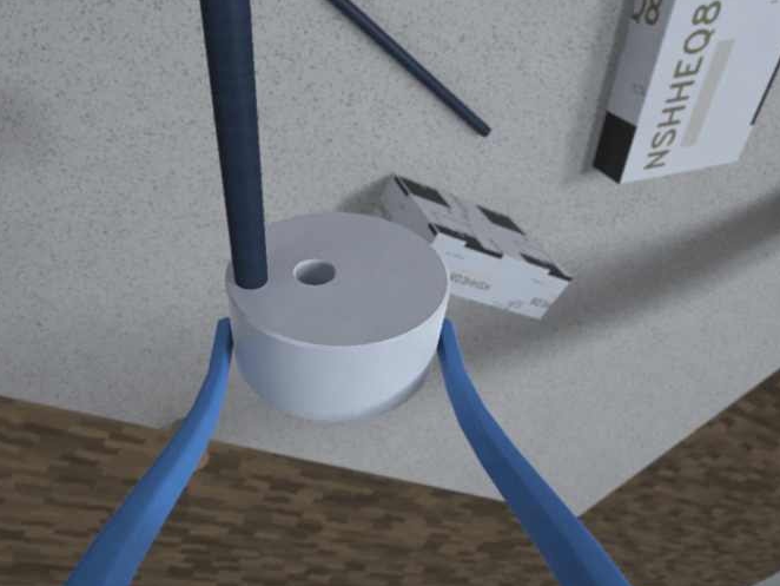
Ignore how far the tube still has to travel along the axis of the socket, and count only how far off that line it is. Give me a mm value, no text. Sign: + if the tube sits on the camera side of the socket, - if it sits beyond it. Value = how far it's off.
2
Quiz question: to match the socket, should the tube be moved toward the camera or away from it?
Away from it
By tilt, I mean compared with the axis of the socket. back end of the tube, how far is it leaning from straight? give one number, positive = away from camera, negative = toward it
-3°
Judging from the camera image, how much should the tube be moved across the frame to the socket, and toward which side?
13 mm toward the right
